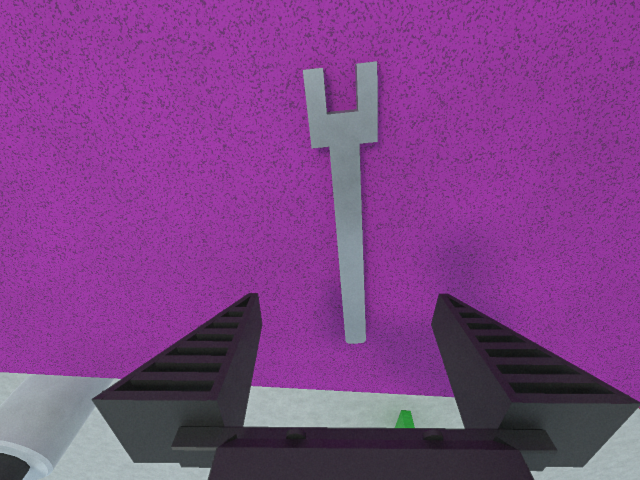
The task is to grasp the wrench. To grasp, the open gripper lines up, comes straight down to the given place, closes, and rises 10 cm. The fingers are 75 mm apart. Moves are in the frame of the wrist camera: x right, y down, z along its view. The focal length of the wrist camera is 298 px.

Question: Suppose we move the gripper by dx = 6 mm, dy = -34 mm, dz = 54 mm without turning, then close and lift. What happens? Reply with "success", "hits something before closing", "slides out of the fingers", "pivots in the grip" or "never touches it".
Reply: never touches it
